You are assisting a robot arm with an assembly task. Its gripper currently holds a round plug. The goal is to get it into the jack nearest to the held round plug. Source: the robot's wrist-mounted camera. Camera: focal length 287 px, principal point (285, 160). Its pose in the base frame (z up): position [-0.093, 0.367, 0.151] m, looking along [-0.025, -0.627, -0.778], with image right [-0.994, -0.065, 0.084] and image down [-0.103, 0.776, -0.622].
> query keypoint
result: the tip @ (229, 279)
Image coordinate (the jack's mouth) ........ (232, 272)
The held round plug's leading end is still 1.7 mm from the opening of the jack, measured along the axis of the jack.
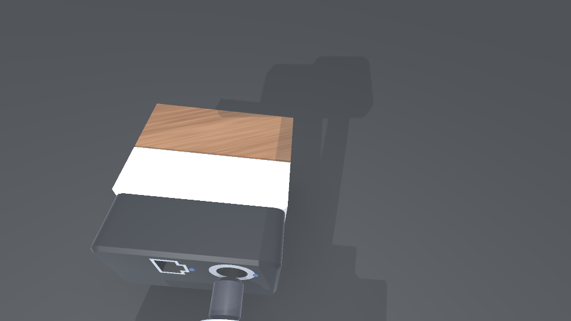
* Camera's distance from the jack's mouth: 11.3 cm

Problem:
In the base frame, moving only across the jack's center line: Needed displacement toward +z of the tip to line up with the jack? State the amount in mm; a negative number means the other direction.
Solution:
3
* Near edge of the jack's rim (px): (233, 267)
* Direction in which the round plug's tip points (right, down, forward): [0.02, -0.80, 0.60]

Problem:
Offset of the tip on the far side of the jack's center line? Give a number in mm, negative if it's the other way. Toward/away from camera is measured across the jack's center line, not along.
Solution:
3

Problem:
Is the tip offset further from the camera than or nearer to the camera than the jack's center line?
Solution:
Further
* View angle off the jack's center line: 73.3°
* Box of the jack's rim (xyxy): [216, 267, 247, 277]

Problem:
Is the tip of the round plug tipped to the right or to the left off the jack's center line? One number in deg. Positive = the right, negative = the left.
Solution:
-2.8

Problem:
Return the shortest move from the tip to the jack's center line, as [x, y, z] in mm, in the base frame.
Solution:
[-0.8, 0.0, 2.7]
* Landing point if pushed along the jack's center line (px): (230, 274)

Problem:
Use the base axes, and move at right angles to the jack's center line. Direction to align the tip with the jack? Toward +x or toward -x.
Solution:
-x

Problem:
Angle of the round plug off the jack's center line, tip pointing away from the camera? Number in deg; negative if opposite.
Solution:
-1.4

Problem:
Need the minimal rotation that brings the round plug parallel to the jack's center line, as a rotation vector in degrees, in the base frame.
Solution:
[2, 0, -3]

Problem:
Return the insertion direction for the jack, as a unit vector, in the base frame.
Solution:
[0.00, -1.00, 0.00]
